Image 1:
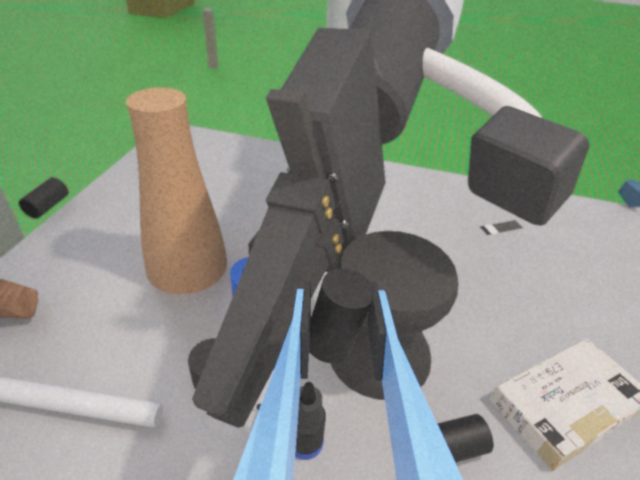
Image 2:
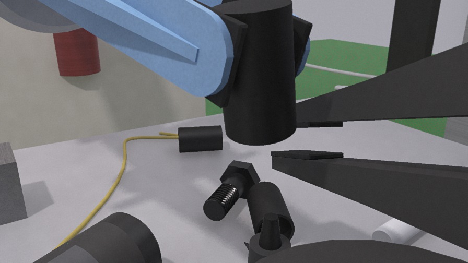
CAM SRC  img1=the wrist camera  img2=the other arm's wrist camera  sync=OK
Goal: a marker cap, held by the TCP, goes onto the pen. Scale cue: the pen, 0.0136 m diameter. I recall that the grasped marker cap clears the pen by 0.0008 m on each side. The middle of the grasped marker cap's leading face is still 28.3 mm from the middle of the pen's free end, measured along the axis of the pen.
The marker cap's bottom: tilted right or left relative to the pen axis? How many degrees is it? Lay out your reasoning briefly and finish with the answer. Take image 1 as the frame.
Bottom at [328, 343]
30 mm back along its center line: [348, 288]
If it were straight, that would be at [333, 287]
The difference has a component of 14.6 px right
At about 3.05 px/mm, that's 14.6 / 3.05 = 4.8 mm
Its rear end leans asin(4.8 / 30) = 9° that way, so its bottom points left
Final answer: Left, 9°
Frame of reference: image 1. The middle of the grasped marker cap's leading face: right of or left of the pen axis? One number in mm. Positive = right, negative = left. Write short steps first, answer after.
Bottom at [328, 343], pen at [308, 385]
Gap along the axis ≈ 28.3 mm
Pushed straight on, it lands at [323, 385]
Its miss has a component of 14.9 px right
Scale that way ≈ 2.44 px/mm
Offset = 14.9 / 2.44 = 6.1 mm
Final answer: 6.1
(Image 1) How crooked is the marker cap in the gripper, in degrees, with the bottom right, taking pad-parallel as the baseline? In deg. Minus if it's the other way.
-12
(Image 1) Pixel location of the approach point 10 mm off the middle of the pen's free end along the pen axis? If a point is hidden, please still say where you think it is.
[309, 371]
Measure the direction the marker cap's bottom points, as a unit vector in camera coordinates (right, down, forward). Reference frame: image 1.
[-0.20, 0.75, 0.63]
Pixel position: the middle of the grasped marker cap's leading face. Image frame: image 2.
[260, 128]
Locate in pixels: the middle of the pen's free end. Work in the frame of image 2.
[271, 216]
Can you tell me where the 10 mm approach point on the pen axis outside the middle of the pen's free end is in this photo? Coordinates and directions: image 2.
[272, 185]
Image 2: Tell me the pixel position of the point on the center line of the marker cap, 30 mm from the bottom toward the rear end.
[250, 6]
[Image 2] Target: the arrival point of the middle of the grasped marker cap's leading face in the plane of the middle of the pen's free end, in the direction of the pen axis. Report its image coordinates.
[258, 225]
